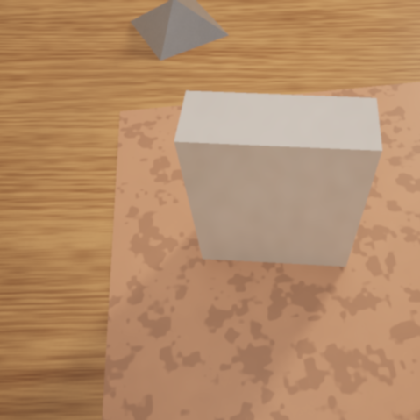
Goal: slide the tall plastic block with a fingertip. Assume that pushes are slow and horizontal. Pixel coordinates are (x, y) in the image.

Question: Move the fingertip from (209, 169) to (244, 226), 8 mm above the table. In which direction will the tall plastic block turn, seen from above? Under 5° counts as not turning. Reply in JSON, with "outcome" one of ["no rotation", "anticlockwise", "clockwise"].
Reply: {"outcome": "anticlockwise"}
